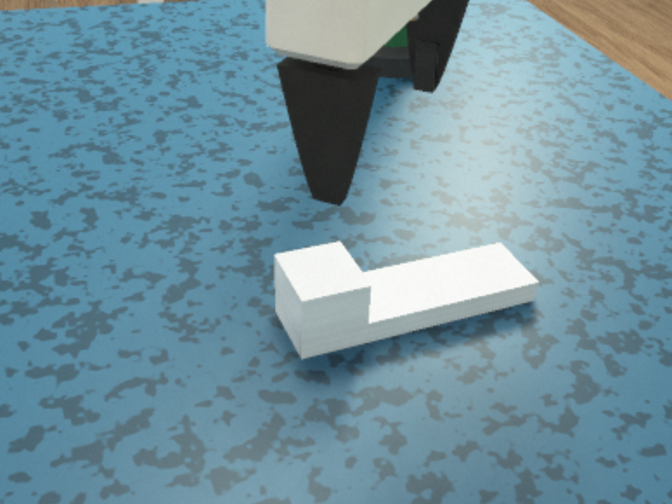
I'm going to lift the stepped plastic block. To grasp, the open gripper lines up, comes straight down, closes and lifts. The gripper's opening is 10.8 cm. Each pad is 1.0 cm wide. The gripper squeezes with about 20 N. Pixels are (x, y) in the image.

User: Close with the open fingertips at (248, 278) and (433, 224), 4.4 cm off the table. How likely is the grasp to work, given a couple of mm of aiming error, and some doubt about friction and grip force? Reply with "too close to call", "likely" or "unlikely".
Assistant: unlikely
